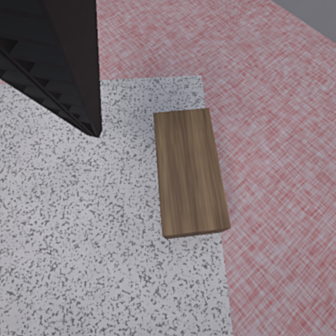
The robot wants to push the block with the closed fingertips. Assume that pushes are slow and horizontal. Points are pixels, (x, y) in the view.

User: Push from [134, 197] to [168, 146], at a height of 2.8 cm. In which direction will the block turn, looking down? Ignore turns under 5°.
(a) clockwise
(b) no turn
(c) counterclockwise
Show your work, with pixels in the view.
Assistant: In the view, it goes mostly up.
The center of mass is at [187, 173].
The push's line passes left of the center of mass.
Pushing up, left of the center of mass, turns it clockwise.
Answer: a
